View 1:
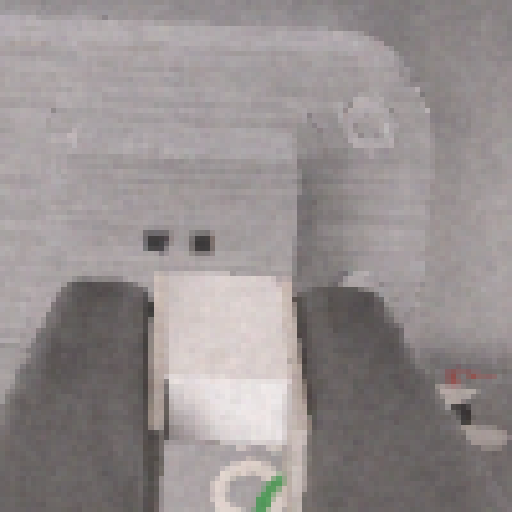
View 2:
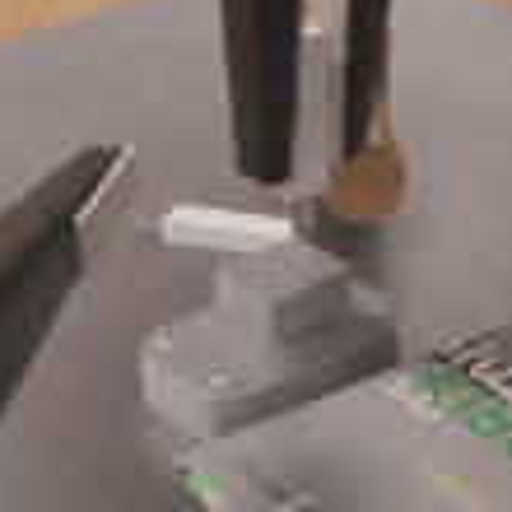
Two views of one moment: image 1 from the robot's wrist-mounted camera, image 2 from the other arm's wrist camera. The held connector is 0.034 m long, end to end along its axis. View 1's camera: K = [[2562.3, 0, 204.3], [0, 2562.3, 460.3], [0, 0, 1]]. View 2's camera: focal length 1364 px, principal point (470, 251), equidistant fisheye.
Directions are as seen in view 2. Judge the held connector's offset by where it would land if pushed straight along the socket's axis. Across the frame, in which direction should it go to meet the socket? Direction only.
left

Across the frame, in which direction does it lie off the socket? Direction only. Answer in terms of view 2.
right

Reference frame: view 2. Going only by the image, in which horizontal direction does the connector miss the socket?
Rightward

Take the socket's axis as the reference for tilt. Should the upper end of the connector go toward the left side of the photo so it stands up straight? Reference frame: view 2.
No

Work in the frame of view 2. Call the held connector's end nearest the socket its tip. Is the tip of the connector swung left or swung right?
It's swung right.

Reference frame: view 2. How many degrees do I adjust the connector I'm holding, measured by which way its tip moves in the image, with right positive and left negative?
-3°

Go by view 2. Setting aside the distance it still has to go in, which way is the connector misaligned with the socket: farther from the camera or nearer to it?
Farther

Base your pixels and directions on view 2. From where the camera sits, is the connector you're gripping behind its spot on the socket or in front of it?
Behind

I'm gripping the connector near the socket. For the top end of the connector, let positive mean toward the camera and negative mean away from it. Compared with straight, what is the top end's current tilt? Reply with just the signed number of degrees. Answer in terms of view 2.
-3

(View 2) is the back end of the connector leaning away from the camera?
yes

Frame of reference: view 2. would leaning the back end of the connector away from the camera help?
no
